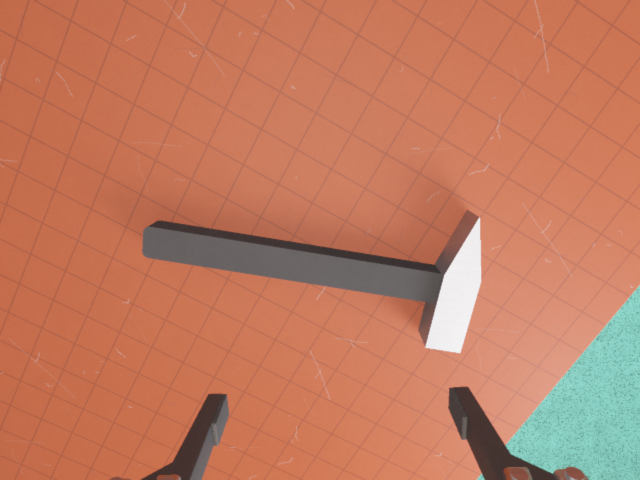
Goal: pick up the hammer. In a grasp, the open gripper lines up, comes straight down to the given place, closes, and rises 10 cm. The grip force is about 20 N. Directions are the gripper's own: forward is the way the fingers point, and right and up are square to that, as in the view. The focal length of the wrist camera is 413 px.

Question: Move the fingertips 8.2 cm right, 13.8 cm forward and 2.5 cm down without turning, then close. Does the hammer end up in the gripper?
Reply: Yes.

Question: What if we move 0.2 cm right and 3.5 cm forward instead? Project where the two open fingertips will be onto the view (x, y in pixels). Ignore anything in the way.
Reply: (250, 355) and (432, 349)

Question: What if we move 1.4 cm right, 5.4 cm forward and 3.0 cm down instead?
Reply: (282, 384) and (442, 379)

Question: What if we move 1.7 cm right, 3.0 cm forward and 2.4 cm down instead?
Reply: (284, 404) and (465, 399)

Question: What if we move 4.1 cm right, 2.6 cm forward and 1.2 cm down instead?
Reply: (333, 385) and (522, 379)

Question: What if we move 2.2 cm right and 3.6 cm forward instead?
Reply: (291, 352) and (473, 346)

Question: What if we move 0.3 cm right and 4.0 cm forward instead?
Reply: (252, 349) and (430, 343)
